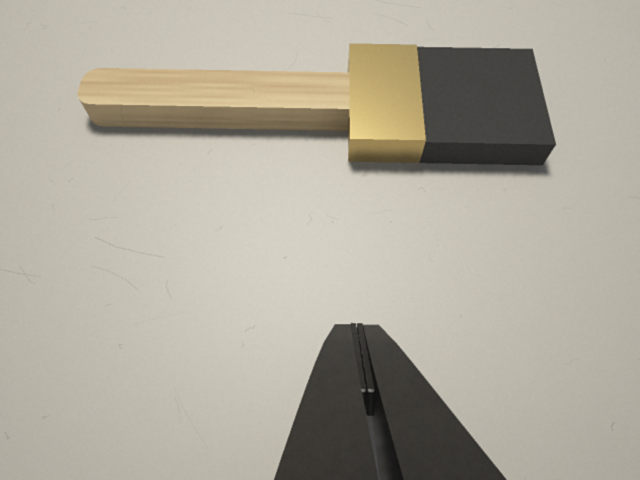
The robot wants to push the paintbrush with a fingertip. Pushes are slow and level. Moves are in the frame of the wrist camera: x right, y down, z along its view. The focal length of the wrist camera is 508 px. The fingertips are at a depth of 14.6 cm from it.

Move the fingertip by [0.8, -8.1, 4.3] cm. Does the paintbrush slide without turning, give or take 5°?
No.

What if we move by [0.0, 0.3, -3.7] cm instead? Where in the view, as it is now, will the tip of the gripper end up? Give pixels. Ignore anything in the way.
[368, 376]
